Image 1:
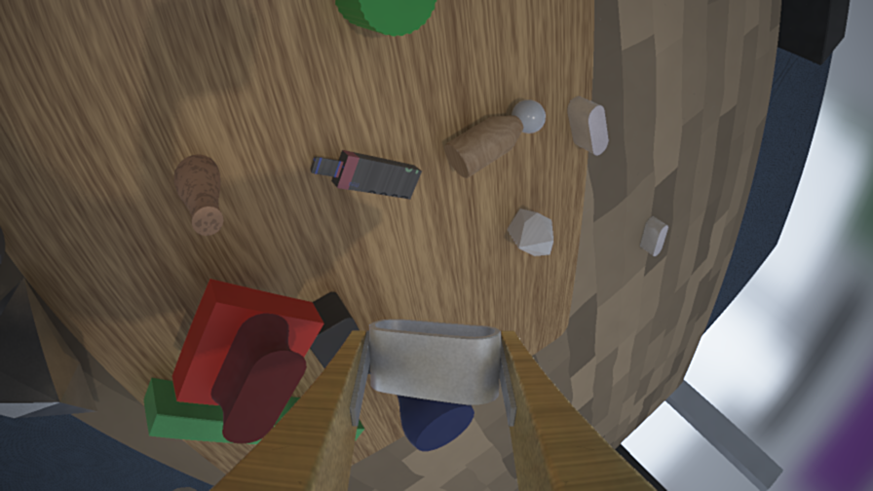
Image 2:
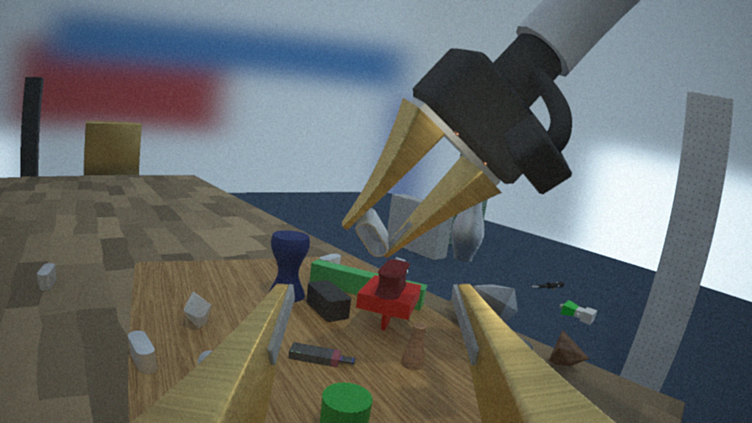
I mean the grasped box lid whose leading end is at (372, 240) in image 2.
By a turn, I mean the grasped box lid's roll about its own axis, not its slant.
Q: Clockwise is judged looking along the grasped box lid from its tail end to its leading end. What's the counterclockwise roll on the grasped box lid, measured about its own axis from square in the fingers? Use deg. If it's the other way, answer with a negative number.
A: 21
